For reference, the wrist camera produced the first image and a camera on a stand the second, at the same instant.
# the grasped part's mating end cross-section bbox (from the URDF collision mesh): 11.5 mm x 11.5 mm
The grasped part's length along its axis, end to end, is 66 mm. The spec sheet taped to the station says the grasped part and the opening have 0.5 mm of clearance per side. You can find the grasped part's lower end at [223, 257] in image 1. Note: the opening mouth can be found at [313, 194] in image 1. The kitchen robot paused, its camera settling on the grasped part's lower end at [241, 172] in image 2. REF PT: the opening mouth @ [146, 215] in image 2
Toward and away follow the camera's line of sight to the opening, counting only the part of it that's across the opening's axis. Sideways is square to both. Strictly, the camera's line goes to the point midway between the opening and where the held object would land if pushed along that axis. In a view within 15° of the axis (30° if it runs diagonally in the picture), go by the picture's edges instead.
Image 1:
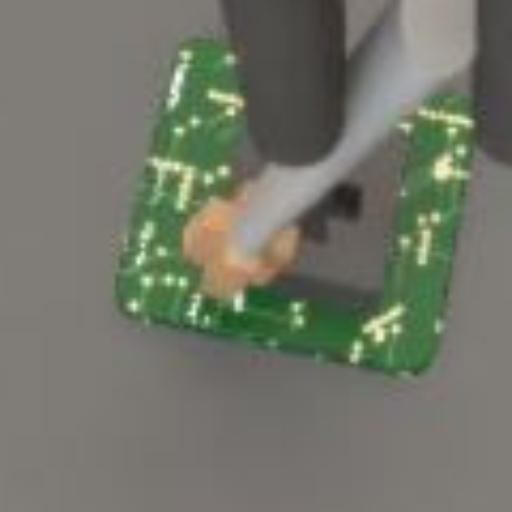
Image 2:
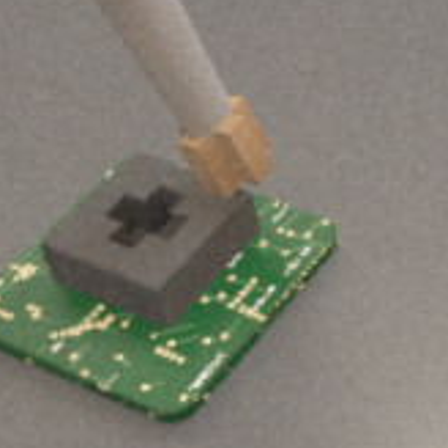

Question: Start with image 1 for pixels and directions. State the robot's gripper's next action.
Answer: Tilt the grasped part's top 15.3° to the left and 2.9° toward the viewer, pivoting on its tip. Move the grasped part 9.8 mm to the right and 11.7 mm away from the viewer. Then slide it straight in.
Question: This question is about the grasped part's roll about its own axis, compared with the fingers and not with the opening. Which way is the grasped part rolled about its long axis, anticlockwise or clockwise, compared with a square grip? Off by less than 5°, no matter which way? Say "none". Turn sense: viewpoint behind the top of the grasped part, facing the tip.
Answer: Clockwise
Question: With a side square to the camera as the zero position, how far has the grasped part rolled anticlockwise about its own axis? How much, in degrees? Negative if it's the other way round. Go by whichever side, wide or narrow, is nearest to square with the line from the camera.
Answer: +24.2
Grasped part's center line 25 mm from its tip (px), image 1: [292, 180]
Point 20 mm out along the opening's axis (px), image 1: [328, 127]
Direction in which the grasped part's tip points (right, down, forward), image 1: [-0.39, 0.39, 0.83]
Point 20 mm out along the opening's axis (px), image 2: [113, 118]
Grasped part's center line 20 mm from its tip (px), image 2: [181, 72]
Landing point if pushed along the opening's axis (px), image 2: [244, 183]
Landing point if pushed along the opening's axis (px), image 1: [222, 264]
